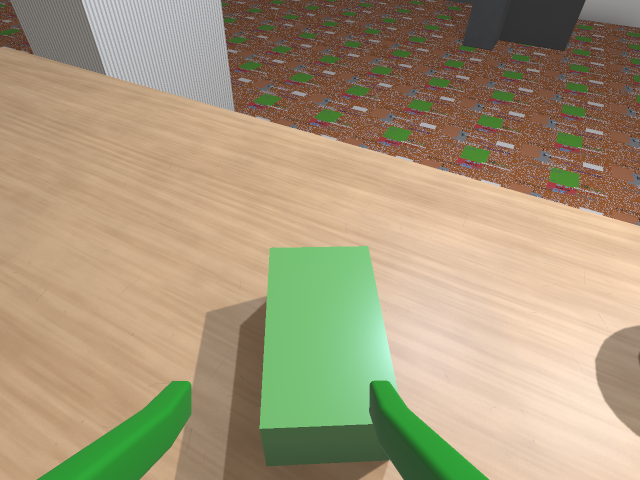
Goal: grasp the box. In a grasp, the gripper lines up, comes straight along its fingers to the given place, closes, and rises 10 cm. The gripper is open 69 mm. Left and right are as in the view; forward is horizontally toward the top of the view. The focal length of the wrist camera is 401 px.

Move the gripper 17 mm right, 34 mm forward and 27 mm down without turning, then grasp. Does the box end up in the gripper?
Yes

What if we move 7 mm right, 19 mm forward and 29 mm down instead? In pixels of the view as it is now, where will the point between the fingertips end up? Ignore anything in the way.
(302, 388)

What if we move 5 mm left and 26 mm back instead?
(261, 472)

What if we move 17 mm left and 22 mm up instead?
(228, 368)

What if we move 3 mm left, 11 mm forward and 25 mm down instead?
(278, 401)

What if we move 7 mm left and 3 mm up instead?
(262, 394)

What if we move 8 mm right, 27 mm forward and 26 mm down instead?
(303, 370)

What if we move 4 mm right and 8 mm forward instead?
(292, 380)
